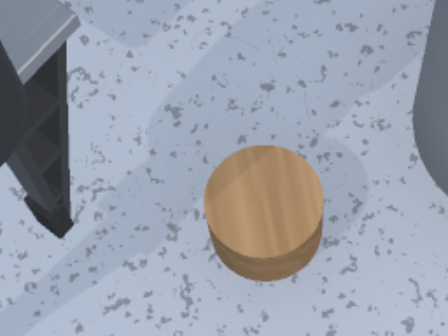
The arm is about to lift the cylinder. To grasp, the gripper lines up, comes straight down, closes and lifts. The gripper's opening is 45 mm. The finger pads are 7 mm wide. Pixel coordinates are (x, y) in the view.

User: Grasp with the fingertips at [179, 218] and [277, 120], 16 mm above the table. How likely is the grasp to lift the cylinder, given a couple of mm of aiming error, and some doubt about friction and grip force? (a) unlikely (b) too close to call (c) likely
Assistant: a
